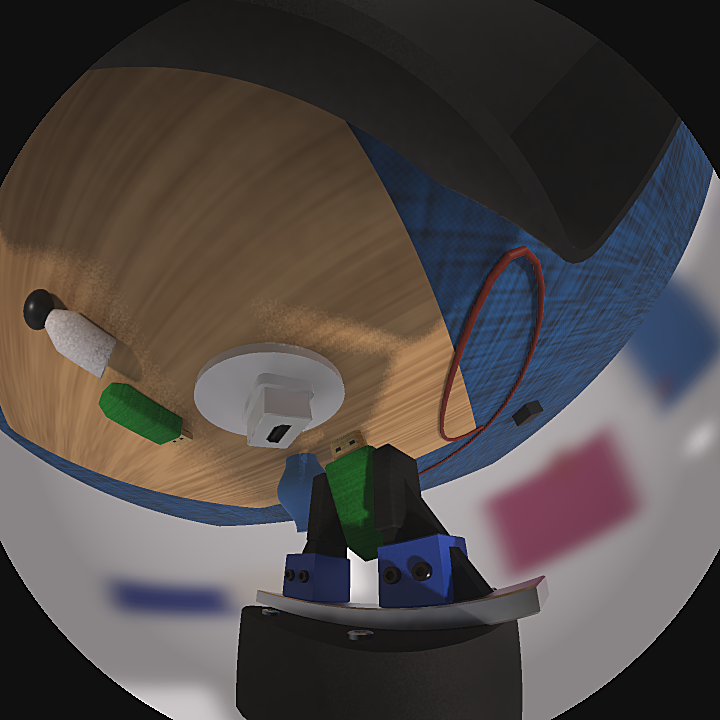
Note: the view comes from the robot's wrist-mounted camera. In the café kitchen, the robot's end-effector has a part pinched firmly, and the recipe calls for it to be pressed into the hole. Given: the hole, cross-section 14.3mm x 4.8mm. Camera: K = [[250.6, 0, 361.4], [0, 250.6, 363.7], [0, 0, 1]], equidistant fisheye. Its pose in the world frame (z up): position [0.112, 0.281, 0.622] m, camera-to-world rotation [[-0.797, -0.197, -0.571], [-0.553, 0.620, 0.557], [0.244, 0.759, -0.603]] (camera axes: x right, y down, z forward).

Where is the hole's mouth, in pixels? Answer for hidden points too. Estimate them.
(277, 434)
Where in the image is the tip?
(344, 438)
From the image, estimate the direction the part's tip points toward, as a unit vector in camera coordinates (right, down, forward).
[-0.30, -0.68, 0.66]
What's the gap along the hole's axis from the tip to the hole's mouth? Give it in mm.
2.0 mm
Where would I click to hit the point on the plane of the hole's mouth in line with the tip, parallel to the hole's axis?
(343, 433)
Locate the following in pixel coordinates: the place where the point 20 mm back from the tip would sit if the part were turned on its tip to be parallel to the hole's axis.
(357, 487)
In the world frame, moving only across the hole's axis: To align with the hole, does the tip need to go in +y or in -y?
+y
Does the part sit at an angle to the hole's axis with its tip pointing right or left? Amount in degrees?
3 degrees left
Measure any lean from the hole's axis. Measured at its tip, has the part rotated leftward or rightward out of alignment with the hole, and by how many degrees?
Leftward, 3°
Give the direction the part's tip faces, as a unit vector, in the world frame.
[0.00, 0.11, -0.99]
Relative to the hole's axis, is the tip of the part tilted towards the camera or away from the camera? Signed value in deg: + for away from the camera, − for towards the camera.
6
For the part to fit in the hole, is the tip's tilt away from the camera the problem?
Yes
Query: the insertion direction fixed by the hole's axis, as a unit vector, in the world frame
[0.00, 0.00, -1.00]
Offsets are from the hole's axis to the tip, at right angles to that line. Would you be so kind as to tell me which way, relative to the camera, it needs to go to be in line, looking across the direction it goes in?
Toward the camera
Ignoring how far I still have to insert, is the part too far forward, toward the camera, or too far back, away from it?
It's too far back.
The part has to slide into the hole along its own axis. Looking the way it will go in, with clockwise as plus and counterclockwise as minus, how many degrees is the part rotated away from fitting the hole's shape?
+29°
